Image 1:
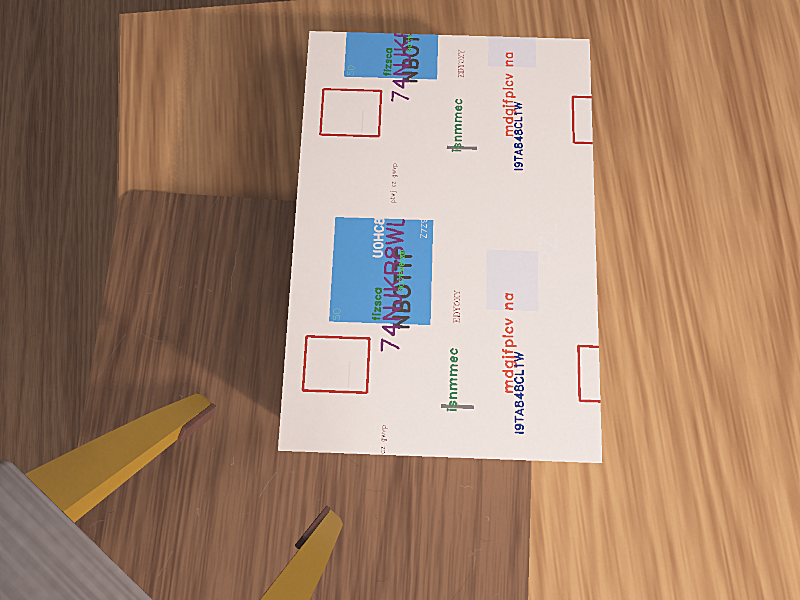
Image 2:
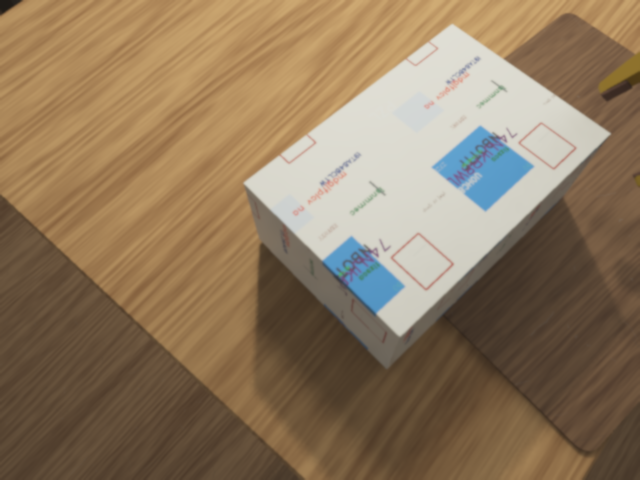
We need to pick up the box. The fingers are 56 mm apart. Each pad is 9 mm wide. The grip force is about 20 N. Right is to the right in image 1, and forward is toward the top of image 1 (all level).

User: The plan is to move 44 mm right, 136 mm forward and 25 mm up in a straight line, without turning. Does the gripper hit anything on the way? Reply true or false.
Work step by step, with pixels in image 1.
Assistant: Path of the gripper's tip: [267, 460] to [383, 99]
Height above the table: 71 mm to 95 mm
After 24 mm, a finger hits the box at [340, 453].
Answer: true
